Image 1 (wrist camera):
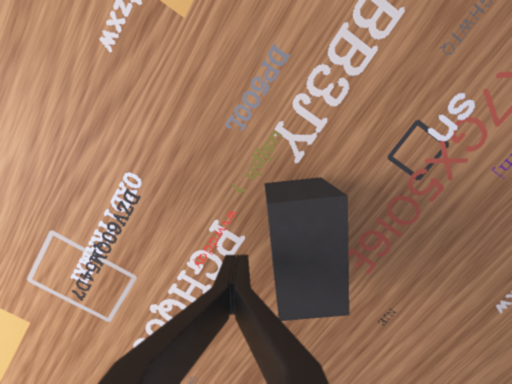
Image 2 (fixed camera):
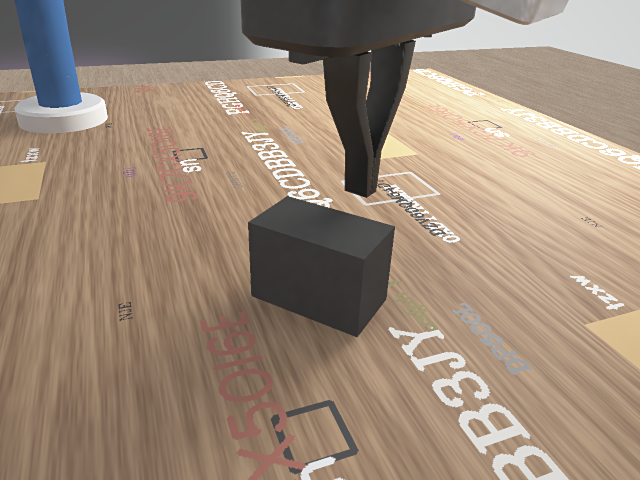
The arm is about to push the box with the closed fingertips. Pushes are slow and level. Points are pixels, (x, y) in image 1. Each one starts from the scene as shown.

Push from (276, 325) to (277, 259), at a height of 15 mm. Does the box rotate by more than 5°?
Yes.

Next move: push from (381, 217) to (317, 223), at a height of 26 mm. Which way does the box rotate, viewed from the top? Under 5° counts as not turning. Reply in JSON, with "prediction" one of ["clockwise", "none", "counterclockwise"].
{"prediction": "counterclockwise"}

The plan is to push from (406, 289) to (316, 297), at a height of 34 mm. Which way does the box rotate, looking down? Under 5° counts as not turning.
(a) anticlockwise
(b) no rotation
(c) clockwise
c
